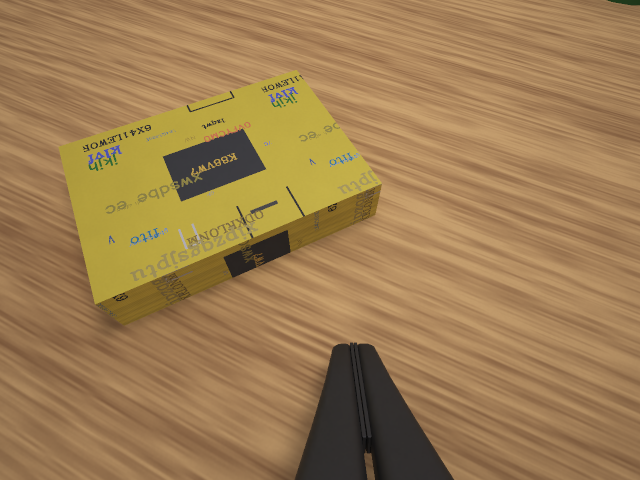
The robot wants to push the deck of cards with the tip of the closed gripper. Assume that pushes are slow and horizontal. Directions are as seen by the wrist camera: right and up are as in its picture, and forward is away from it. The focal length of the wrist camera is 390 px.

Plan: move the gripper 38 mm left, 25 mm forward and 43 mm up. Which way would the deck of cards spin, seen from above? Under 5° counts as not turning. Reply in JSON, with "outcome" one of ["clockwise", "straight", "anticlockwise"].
{"outcome": "straight"}

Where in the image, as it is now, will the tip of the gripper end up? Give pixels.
(239, 207)

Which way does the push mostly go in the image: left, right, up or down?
up
